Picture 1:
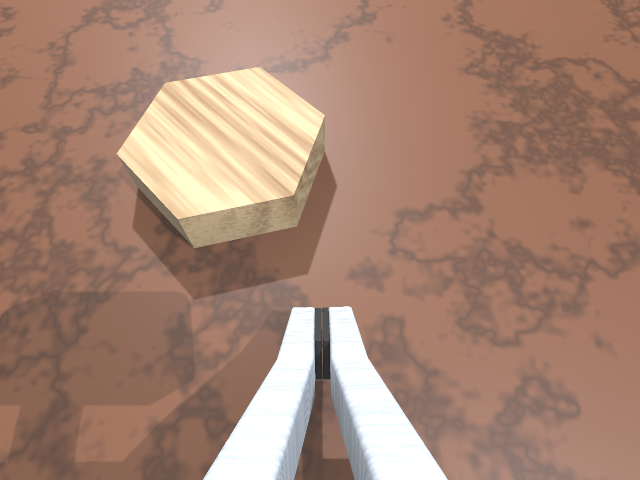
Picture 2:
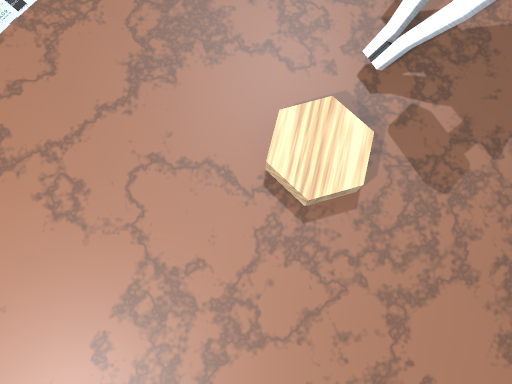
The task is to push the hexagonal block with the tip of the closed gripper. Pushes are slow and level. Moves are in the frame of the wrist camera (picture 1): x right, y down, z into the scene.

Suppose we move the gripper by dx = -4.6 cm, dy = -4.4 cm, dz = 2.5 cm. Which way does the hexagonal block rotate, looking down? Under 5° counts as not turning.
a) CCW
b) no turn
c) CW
c
